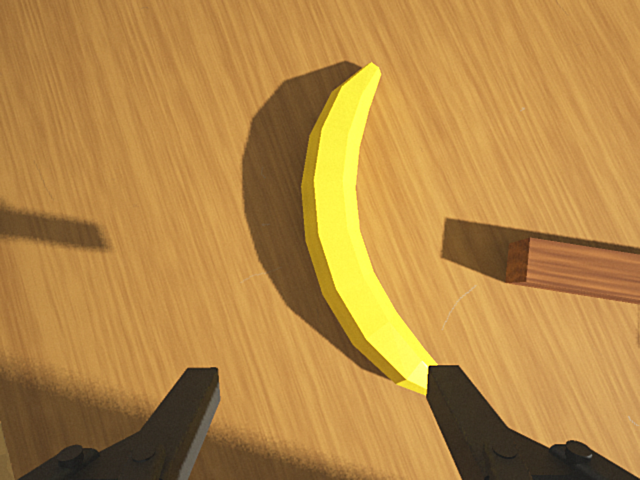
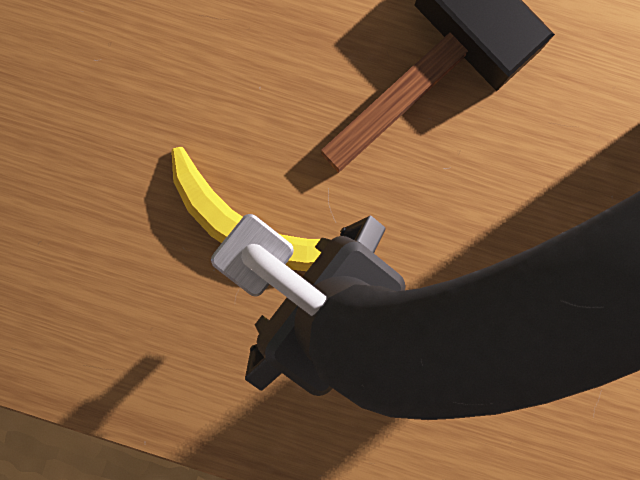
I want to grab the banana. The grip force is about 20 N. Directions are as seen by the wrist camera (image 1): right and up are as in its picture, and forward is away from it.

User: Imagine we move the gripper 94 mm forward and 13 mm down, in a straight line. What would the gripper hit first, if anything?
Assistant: The banana

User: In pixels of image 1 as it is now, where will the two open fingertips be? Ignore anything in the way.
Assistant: (264, 344) and (380, 343)

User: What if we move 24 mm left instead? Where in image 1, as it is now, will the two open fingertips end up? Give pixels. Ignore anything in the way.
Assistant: (139, 384) and (347, 382)

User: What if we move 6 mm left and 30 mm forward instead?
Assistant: (222, 355) and (388, 354)

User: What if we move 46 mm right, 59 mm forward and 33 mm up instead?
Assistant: (354, 263) and (492, 262)

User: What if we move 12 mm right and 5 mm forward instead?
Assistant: (260, 378) and (458, 376)

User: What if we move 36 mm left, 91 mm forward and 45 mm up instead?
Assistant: (196, 238) and (314, 237)

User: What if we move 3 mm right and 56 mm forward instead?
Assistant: (257, 338) and (398, 336)

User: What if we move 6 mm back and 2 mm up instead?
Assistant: (213, 386) and (432, 383)
